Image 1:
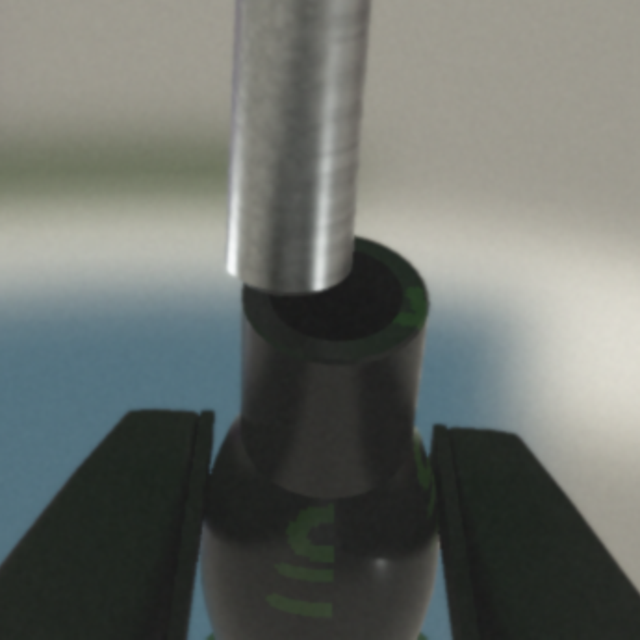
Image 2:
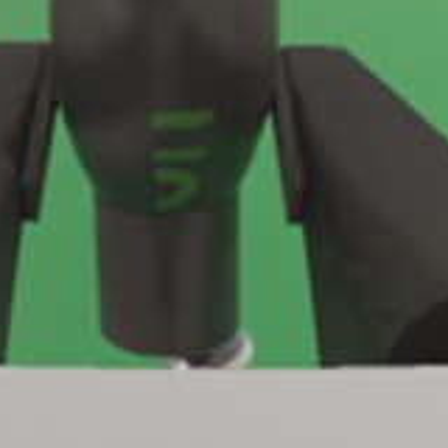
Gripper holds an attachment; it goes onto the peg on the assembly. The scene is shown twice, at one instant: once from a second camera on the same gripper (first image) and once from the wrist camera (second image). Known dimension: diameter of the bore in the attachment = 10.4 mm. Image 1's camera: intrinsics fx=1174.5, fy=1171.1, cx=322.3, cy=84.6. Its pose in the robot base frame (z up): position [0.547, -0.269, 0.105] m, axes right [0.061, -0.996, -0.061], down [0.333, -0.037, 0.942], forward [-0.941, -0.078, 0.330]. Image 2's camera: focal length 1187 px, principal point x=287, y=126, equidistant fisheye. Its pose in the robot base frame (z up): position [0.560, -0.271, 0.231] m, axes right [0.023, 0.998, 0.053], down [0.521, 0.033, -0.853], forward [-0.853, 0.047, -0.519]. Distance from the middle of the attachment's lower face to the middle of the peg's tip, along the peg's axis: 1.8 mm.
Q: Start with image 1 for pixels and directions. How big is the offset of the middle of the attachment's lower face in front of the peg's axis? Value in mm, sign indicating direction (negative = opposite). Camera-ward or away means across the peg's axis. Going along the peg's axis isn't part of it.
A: 0

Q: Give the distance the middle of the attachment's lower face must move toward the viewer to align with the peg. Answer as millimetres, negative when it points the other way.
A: 0

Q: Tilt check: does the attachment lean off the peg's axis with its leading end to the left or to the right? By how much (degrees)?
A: 1 degree left

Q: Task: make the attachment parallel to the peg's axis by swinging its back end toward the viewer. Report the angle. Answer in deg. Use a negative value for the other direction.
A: 14

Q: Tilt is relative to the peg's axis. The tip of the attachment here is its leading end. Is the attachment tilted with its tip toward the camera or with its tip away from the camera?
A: It's tilted 14° with its tip toward the camera.

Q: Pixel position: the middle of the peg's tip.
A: x=288, y=269

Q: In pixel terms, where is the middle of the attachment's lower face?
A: x=335, y=292

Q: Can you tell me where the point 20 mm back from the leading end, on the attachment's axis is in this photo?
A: x=324, y=462

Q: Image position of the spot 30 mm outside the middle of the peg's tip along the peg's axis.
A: x=270, y=583

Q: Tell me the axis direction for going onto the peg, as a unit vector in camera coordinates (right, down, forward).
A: [0.06, -0.94, -0.33]

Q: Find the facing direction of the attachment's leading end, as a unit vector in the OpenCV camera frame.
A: [0.04, -0.84, -0.55]

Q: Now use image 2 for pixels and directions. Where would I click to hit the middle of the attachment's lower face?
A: x=169, y=326

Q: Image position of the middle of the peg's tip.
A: x=206, y=341

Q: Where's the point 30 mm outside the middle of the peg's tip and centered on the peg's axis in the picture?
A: x=210, y=90

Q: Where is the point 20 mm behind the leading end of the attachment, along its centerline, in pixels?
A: x=165, y=142

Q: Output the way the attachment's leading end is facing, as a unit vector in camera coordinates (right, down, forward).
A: [-0.02, 0.95, 0.30]

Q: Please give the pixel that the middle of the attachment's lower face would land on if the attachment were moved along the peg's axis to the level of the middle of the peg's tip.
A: x=169, y=339

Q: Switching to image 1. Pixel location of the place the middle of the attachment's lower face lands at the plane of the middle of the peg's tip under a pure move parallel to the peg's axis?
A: x=337, y=270

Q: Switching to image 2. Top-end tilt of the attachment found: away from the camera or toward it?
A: The top end is tilted 14° away from the camera.

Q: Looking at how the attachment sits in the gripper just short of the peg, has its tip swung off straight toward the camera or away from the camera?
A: Its tip has swung 14° toward the camera.
